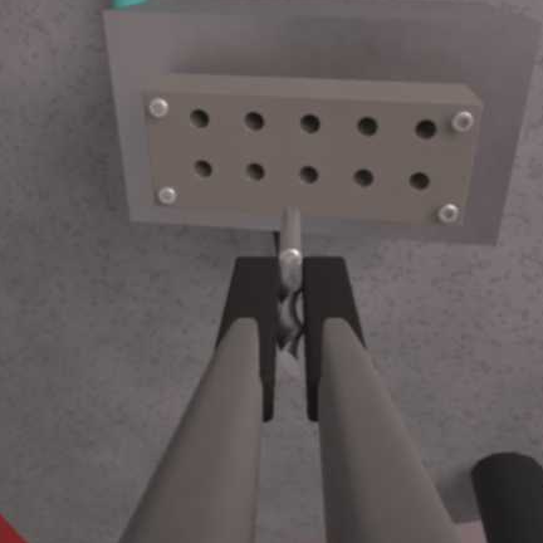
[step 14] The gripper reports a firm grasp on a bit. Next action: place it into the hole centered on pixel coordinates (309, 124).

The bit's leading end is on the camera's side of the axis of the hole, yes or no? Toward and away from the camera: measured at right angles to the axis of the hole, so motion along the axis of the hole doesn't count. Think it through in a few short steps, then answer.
Leading end at [290, 214], hole at [309, 124]
Gap along the axis ≈ 16.7 mm
Pushed straight in, it lands at [295, 188]
Its miss has a component of 65.0 px away from the camera
Scale that way ≈ 2.83 px/mm
Offset = 65.0 / 2.83 = 23.0 mm
Final answer: No

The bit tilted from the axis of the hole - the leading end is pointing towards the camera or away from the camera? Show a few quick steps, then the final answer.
If it were straight, the bit would be seen about 32° from end-on
It's seen about 22° from end-on
Its rear end leans 32 - 22 = 10° towards the camera, so its leading end points away from the camera
Final answer: Away
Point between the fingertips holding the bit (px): [290, 271]
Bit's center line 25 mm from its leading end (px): [290, 253]
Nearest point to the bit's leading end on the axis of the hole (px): [305, 144]
